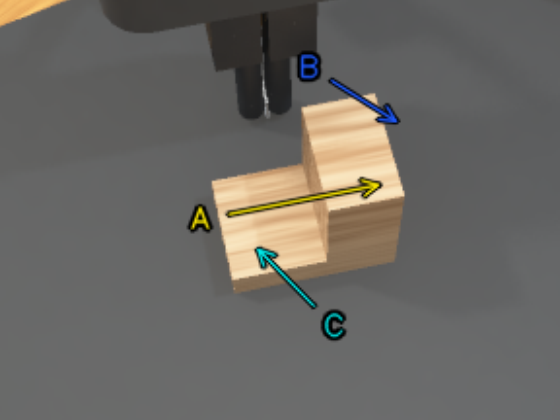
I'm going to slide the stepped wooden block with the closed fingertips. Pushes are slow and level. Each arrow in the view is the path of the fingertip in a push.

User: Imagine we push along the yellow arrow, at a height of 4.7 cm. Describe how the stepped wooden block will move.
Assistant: It slides, and turns counterclockwise by about 35° (seen from above).
